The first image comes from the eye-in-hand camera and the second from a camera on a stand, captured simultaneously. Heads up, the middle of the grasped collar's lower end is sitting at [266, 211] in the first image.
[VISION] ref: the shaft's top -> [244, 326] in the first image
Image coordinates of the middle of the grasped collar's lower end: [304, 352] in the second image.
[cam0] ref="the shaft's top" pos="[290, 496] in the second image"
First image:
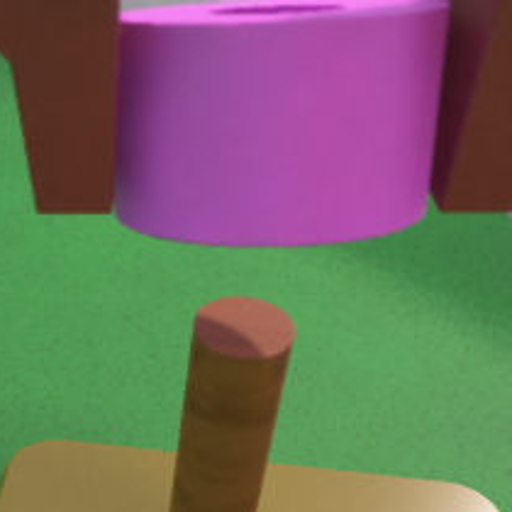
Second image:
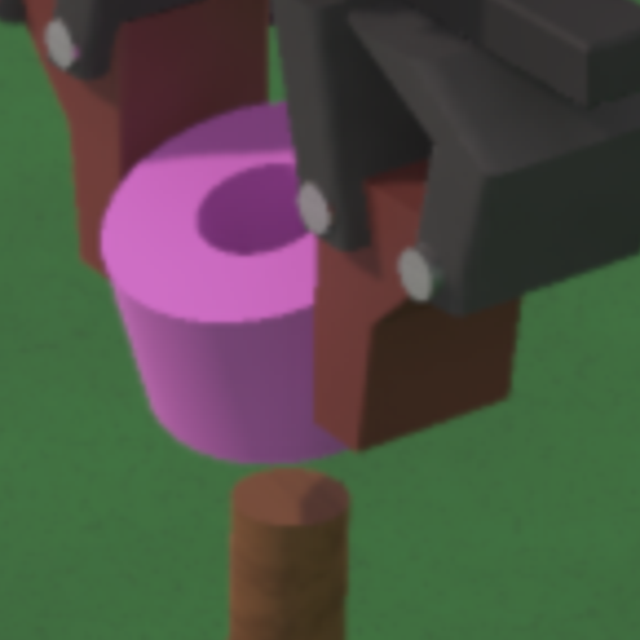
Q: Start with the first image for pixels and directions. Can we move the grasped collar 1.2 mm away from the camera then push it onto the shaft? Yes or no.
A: No. Swing the grasped collar's tail end 7° right and 18° toward the camera, pivoting on its bottom. Then make that move, and push it straight on.
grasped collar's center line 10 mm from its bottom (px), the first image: [271, 104]
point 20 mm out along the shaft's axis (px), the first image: [272, 160]
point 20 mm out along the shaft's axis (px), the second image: [295, 309]
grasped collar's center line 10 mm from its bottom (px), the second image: [281, 273]
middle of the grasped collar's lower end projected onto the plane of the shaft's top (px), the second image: [301, 493]
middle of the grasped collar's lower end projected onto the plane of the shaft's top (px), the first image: [245, 333]
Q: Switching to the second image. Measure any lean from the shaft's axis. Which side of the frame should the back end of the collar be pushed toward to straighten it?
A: Right
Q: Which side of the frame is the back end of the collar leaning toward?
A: Left
